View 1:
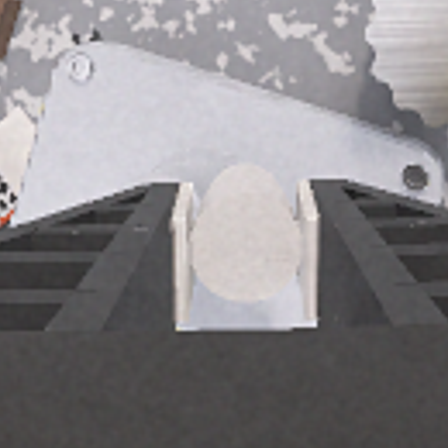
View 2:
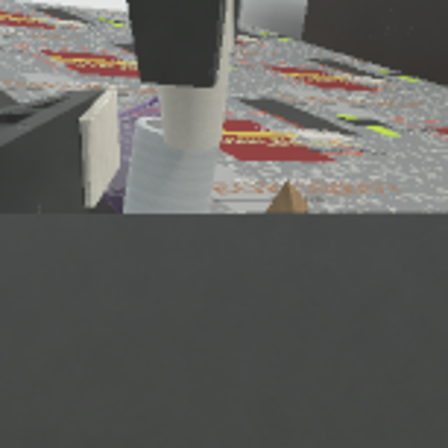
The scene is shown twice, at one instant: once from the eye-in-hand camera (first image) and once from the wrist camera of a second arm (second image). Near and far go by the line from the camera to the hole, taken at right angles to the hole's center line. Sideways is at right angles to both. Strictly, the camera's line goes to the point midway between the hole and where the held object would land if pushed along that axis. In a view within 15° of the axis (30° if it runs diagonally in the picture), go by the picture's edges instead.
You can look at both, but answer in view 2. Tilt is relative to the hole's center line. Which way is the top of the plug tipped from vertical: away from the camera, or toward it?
toward
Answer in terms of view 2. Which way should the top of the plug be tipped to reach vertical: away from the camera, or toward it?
away
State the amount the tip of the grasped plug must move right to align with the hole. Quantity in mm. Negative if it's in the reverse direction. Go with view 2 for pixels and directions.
-3.0
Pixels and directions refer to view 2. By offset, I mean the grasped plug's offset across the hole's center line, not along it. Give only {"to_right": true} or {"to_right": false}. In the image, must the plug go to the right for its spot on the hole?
{"to_right": false}
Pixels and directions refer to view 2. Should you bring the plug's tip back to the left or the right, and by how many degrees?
The left, 7°
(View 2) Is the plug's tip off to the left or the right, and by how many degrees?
The right, 7°
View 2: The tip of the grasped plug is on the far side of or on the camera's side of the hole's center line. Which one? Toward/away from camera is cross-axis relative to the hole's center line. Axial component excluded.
Camera's side
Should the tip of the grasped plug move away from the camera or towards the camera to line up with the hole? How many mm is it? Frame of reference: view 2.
15.1 mm away
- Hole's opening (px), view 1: [154, 231]
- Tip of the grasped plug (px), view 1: [244, 200]
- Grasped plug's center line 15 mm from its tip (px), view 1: [245, 223]
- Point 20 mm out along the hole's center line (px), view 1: [115, 250]
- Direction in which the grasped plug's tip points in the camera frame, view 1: [0.10, -0.13, 0.99]
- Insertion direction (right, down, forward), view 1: [0.30, -0.03, 0.95]
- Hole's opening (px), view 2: [179, 127]
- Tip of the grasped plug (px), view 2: [192, 138]
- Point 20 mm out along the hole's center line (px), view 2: [193, 32]
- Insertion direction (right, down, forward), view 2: [-0.15, 0.98, 0.10]
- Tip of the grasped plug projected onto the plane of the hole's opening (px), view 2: [191, 145]
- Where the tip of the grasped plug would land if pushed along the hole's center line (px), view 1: [246, 199]
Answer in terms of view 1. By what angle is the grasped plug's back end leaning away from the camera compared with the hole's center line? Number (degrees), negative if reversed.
-7
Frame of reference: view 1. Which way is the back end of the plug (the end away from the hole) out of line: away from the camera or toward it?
Toward it
